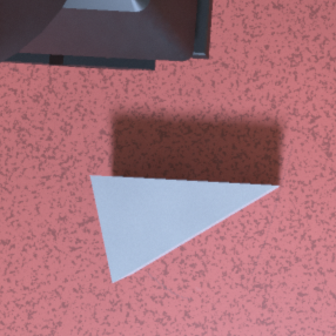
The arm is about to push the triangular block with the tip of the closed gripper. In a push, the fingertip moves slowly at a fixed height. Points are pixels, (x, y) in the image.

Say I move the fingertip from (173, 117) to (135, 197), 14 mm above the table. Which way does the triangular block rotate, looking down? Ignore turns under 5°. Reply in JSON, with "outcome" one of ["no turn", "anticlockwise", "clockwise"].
{"outcome": "anticlockwise"}
